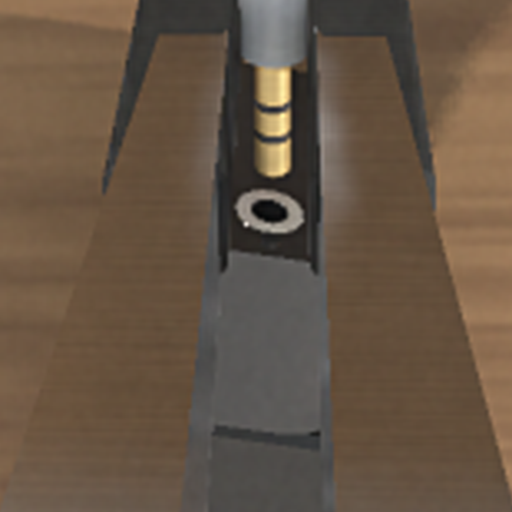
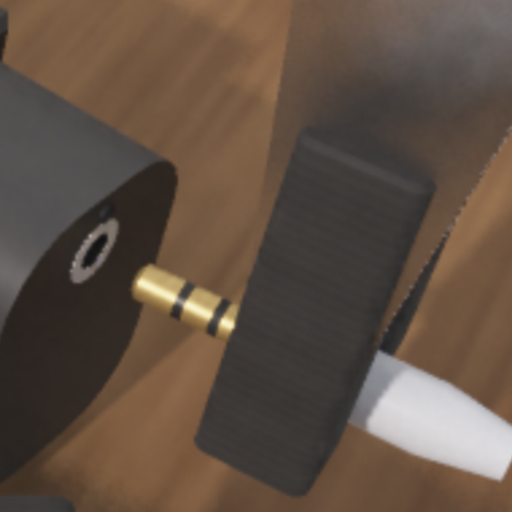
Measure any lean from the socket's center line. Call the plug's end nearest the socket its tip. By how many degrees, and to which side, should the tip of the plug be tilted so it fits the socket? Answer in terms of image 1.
9° to the left
